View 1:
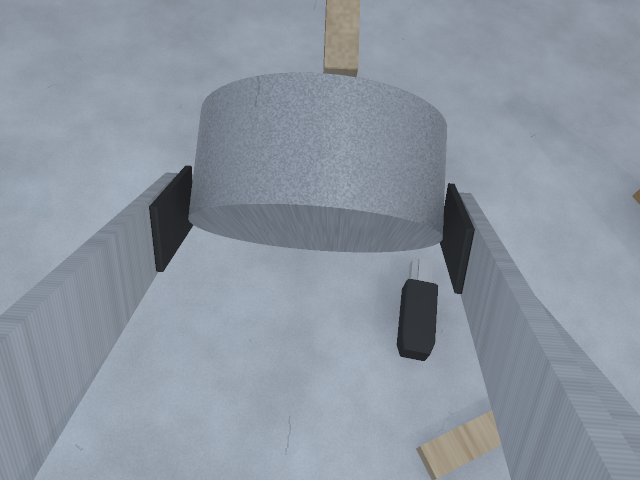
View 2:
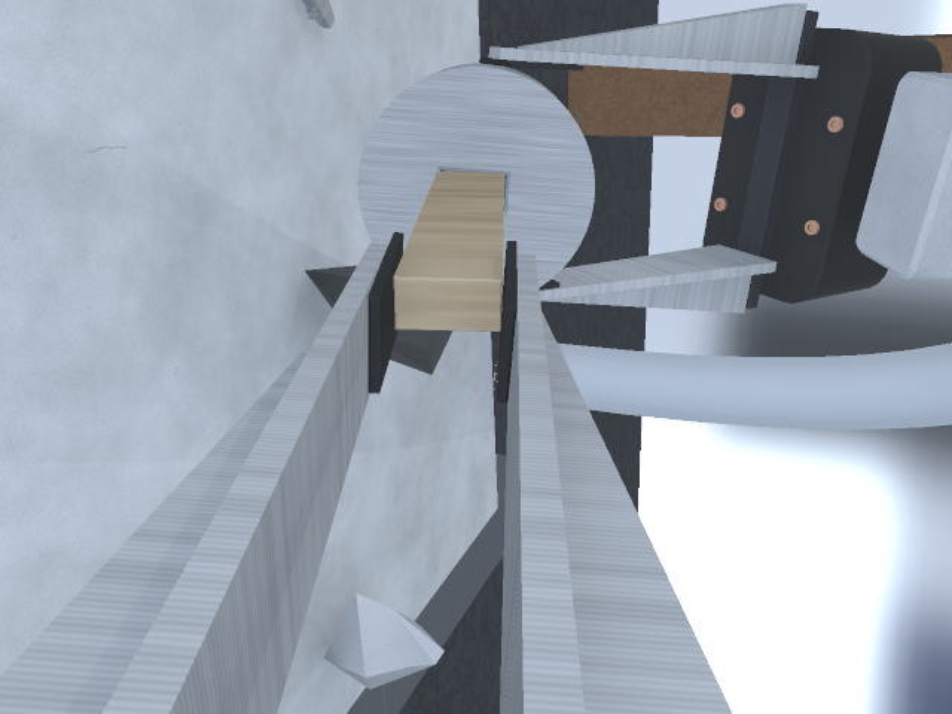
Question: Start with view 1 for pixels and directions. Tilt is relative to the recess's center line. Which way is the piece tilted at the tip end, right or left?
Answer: Right

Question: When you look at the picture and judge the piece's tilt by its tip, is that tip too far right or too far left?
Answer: The tip is too far right.

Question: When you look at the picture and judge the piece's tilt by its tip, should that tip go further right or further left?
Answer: The tip should go further left.

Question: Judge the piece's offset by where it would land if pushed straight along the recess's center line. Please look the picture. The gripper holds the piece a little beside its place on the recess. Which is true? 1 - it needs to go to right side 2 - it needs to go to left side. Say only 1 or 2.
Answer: 2

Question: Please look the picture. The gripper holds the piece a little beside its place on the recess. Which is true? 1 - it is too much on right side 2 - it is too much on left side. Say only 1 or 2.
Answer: 1
